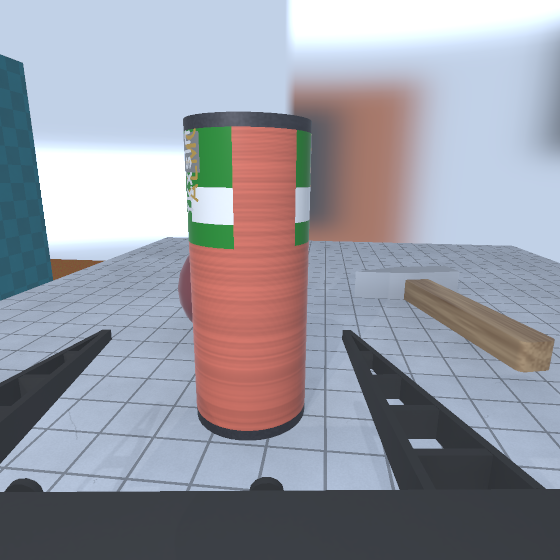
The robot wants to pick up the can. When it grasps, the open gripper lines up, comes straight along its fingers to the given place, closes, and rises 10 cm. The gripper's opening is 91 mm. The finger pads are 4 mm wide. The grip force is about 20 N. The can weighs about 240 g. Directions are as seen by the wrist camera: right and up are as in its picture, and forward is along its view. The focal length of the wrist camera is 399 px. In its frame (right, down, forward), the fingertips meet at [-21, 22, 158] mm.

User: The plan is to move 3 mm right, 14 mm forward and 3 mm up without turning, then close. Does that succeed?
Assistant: No

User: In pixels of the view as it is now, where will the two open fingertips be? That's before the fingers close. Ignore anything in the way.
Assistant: [131, 323] and [343, 324]

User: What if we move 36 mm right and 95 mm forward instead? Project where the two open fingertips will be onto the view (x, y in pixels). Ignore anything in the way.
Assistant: [232, 313] and [375, 314]
